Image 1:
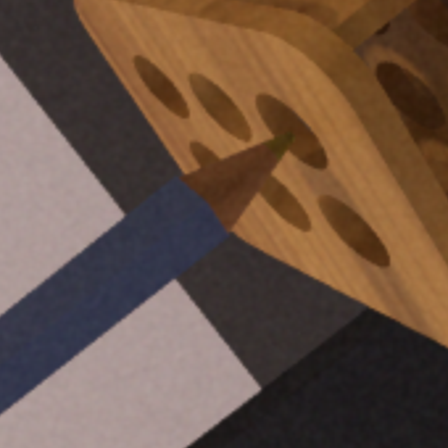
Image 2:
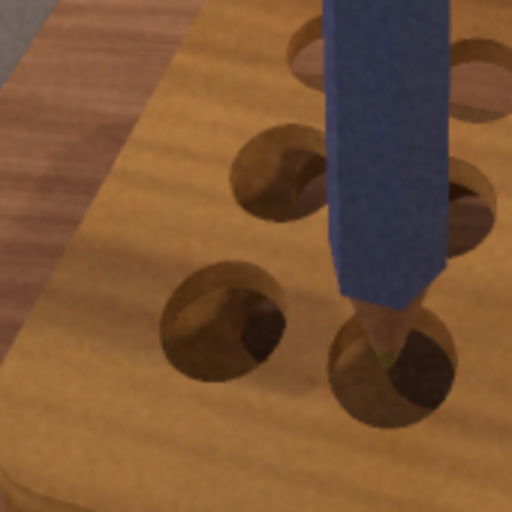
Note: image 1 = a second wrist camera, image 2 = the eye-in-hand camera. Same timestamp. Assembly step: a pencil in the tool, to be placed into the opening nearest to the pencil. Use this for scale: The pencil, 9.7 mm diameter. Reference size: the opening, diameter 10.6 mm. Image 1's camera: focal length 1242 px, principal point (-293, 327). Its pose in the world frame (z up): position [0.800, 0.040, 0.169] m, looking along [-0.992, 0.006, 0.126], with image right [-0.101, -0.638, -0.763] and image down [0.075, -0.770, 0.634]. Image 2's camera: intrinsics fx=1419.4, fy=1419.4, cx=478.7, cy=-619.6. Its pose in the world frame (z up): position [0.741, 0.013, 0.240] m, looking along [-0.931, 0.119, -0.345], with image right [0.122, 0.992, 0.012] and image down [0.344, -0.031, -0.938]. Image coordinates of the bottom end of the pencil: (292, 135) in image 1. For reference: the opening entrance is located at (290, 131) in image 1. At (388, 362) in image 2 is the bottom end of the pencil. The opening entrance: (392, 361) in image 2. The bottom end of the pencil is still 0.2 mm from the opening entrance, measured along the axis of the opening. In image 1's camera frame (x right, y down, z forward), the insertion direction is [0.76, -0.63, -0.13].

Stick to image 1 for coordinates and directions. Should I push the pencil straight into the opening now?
Yes. It's lined up and straight, so guide it straight in.
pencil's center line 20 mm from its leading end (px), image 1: (140, 254)
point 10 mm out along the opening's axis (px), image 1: (214, 192)
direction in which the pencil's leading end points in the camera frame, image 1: [0.77, -0.63, -0.12]
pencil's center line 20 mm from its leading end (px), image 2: (386, 179)
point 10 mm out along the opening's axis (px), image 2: (391, 272)
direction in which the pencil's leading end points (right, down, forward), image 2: [-0.02, 0.94, 0.35]
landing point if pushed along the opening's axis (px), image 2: (388, 363)
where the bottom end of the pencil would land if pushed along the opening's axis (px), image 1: (293, 134)

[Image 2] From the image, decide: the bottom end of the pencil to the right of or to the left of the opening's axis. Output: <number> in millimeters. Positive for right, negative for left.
-0.4
